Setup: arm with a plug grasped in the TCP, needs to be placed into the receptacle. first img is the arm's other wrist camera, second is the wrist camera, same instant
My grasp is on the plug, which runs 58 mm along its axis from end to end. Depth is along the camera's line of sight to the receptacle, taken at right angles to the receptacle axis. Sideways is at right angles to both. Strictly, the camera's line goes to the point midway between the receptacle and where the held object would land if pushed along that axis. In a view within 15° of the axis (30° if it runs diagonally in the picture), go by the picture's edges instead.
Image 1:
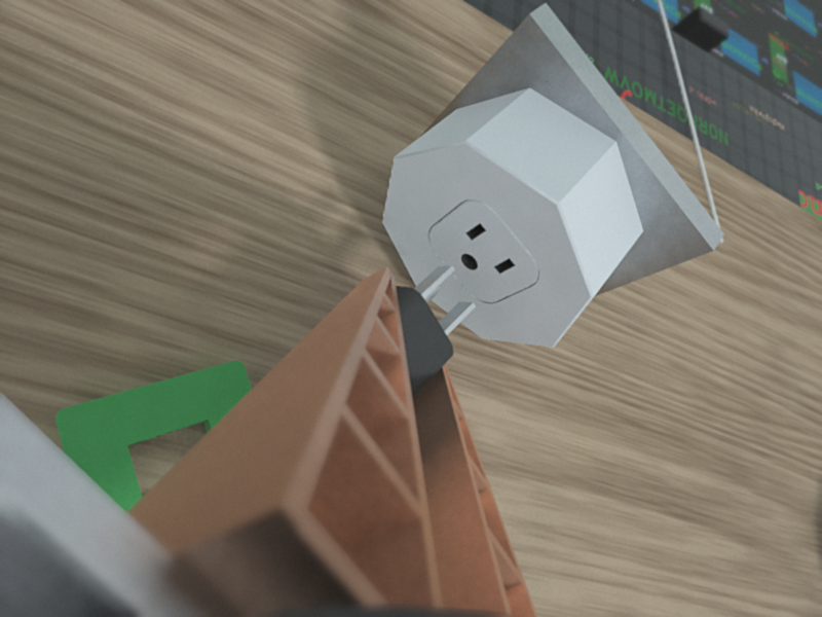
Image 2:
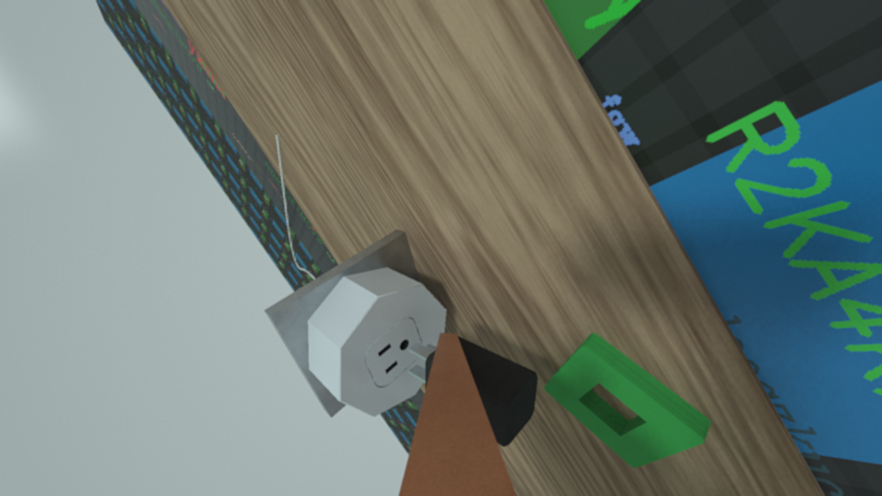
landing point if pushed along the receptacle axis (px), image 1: (468, 263)
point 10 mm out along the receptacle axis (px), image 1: (460, 275)
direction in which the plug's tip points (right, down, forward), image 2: [-0.75, -0.21, 0.62]
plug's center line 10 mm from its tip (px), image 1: (424, 306)
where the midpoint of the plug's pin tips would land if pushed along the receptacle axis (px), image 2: (405, 343)
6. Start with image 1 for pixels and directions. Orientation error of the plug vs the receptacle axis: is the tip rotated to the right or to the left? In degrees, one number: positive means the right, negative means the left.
2
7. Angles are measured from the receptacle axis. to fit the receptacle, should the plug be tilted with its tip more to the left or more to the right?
left
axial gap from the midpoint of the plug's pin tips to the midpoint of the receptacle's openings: 11.2 mm
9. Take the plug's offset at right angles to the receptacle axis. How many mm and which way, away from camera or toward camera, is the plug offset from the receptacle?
6.8 mm away from the camera.
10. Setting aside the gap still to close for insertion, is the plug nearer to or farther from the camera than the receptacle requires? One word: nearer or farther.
farther
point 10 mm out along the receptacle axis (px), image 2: (408, 361)
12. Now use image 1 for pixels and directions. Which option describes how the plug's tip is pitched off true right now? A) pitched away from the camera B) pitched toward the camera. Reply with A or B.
B
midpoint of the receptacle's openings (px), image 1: (480, 255)
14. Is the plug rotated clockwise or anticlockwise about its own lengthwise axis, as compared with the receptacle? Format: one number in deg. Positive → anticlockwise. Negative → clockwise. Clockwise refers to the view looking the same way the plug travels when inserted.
-18
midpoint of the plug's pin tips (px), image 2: (419, 352)
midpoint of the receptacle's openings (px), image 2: (395, 352)
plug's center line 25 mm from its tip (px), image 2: (458, 374)
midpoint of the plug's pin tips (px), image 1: (446, 285)
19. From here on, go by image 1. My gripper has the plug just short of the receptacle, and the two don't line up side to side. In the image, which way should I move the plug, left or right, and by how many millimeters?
Right, 0.8 mm
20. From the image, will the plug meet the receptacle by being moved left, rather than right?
No
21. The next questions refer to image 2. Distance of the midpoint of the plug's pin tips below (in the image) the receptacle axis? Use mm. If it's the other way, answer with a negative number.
-6.3
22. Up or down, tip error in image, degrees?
Down 4°
